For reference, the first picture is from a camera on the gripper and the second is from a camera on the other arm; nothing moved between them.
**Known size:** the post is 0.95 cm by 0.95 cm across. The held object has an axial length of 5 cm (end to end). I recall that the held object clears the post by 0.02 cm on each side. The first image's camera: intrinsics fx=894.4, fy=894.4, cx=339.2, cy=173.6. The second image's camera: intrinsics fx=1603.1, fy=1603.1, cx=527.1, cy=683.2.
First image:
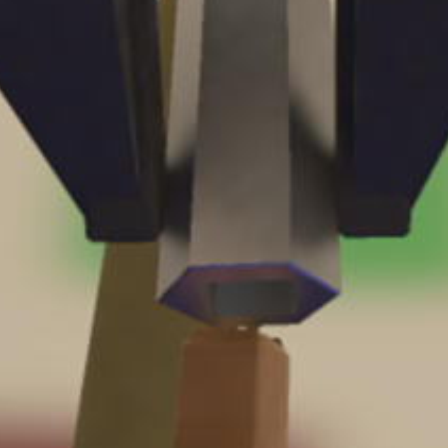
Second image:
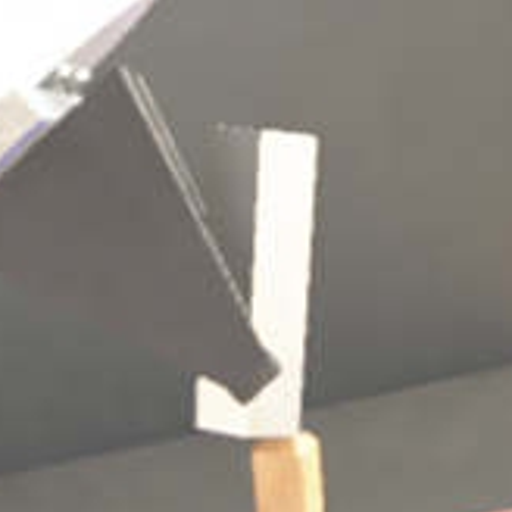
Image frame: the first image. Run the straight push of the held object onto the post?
No. Tilt the held object's back end 8 deg toward the viewer, pivoting on its lower end. Twist it 16 deg clockwise, as seen from its back end. Shift the held object 1 mm to the left and 6 mm away from the viewer. Then push it straight on.
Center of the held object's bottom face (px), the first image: (249, 299)
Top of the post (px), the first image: (238, 333)
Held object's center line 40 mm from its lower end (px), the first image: (253, 10)
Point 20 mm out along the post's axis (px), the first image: (246, 169)
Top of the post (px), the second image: (284, 436)
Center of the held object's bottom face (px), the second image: (248, 427)
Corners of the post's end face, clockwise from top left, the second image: (256, 441), (269, 431), (311, 432), (298, 442)
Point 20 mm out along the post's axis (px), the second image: (274, 324)
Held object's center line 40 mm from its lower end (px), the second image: (260, 193)
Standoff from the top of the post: 2 mm
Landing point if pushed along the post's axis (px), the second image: (249, 440)
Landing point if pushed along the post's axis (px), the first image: (248, 322)

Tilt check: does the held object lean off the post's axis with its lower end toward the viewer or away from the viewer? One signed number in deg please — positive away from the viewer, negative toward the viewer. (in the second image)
-2

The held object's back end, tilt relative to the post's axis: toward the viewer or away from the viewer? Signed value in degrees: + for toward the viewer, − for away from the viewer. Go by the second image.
-2

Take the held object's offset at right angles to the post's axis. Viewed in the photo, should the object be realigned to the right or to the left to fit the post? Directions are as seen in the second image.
Right
